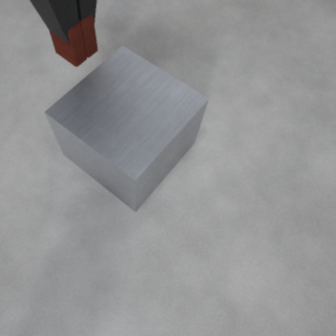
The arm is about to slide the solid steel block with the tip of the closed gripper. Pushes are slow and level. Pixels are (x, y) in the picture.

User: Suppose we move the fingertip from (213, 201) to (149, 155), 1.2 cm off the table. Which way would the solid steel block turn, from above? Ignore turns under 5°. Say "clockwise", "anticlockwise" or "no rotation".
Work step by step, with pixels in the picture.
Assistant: In the picture, it goes mostly left.
The center of mass is at (129, 129). Projected to the push's height, it's at (129, 139).
The push's line passes through the center of mass.
Pushing left, through the center of mass, slides it with almost no turn.
Answer: no rotation
